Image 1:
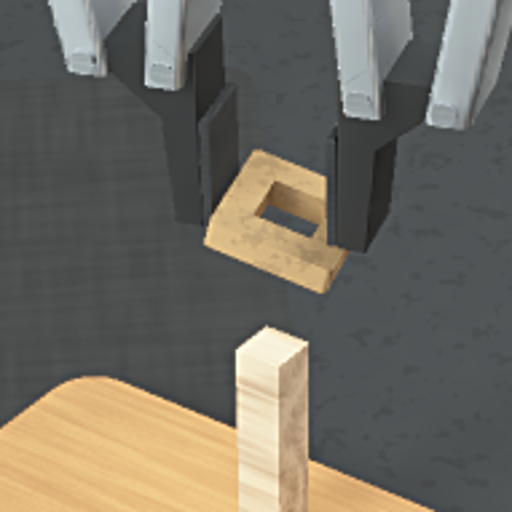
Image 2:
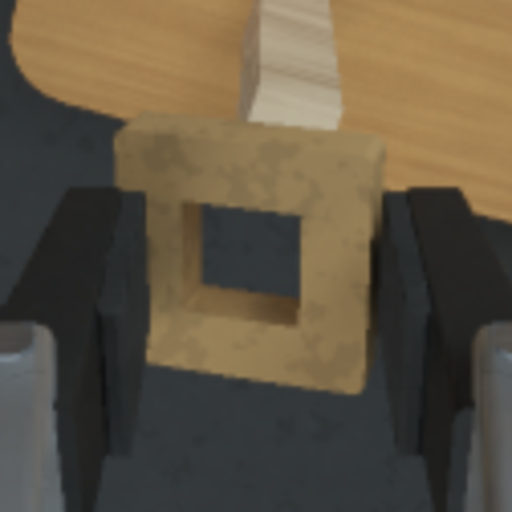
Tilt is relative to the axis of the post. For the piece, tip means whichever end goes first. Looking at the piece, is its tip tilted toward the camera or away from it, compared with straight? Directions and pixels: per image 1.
away
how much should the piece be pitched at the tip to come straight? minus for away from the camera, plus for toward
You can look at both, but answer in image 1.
+9°
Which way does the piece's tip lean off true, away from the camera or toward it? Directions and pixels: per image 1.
Away
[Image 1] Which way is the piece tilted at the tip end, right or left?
Left
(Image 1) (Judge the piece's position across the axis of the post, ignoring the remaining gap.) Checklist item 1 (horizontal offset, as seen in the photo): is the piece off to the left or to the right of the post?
Right
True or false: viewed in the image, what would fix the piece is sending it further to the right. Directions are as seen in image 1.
False
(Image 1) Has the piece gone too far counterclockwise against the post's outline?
Yes
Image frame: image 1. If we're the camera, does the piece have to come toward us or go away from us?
away from us
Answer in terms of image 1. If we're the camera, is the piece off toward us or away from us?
toward us
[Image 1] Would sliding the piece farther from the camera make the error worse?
No
